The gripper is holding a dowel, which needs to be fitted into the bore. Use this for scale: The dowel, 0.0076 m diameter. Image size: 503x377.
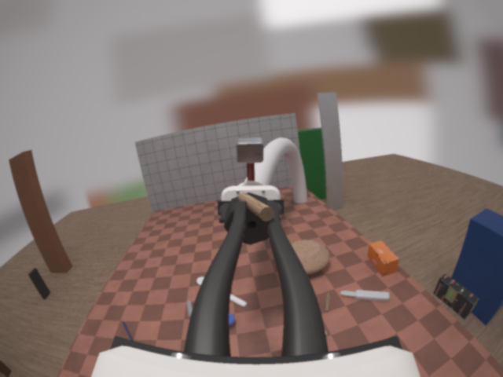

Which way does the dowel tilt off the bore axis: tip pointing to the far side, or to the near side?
far side

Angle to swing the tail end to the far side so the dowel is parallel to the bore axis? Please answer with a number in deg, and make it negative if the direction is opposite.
+21.9

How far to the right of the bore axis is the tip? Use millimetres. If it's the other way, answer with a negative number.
-6.8

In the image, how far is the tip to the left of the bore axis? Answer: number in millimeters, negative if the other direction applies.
+6.8

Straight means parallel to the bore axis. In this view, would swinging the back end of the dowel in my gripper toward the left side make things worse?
No

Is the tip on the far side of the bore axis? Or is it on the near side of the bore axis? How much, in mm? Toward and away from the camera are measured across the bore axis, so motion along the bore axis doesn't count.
32.1 mm to the near side

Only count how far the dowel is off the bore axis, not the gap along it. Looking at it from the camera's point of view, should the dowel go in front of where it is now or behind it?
behind

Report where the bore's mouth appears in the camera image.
(252, 224)

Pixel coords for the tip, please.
(243, 198)

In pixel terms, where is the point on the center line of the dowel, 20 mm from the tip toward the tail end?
(251, 203)

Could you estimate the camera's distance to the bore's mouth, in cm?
18.2 cm

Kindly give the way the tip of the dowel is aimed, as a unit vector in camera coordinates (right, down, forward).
[-0.28, -0.13, 0.95]

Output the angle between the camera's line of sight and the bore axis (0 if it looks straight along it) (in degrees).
39.1

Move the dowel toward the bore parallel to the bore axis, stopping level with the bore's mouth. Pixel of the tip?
(243, 191)

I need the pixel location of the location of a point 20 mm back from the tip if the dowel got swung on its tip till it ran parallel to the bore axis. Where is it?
(242, 214)

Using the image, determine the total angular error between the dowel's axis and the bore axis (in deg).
26.6
